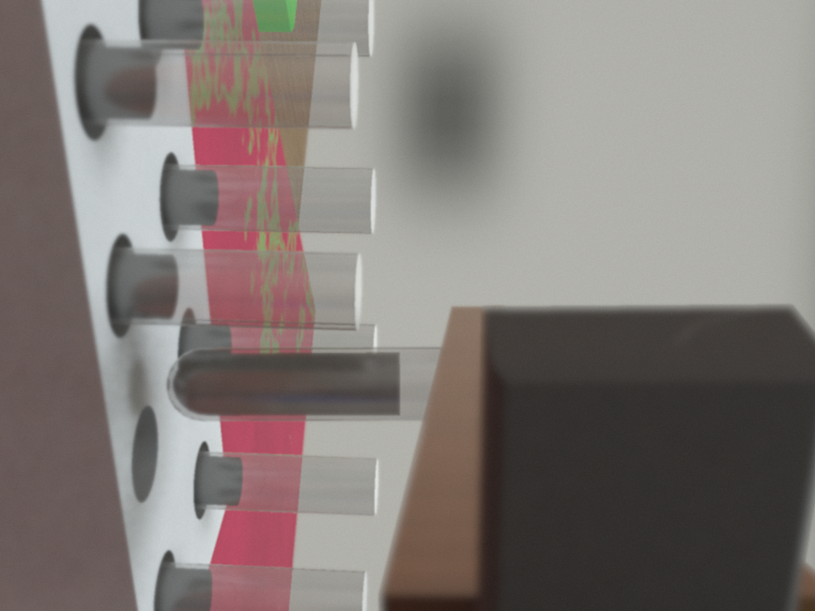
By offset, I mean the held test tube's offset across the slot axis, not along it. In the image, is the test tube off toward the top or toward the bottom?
Top
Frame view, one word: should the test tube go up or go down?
down
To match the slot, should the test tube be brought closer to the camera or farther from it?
Farther
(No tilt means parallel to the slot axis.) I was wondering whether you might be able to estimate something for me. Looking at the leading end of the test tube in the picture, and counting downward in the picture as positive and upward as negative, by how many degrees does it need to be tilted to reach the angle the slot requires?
-2°
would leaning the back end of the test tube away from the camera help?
no
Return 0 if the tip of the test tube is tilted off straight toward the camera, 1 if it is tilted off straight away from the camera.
0
